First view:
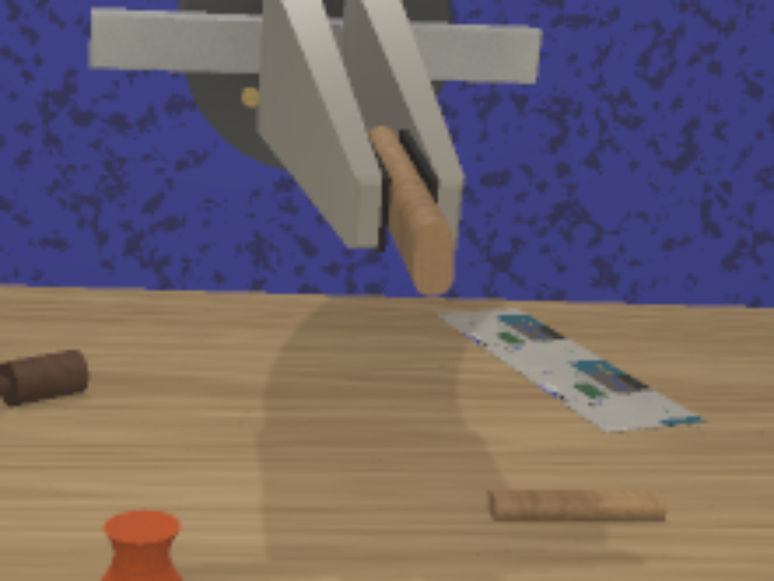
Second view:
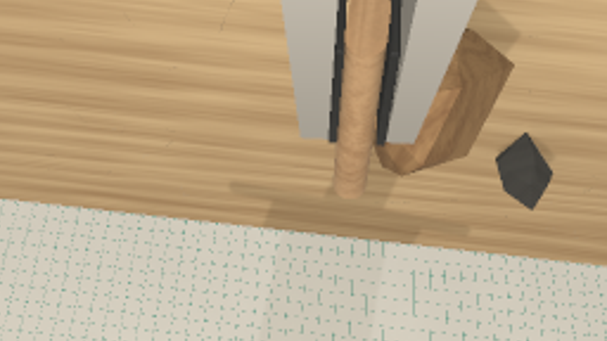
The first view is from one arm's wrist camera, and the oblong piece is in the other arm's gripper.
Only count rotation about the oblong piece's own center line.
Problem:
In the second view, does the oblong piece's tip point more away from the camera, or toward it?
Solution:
away

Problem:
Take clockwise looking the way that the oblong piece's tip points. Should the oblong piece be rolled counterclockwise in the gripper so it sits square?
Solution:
yes

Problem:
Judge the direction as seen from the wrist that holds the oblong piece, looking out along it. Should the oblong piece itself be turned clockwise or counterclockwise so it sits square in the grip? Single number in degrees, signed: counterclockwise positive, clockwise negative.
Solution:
4

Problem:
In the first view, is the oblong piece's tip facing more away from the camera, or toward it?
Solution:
toward
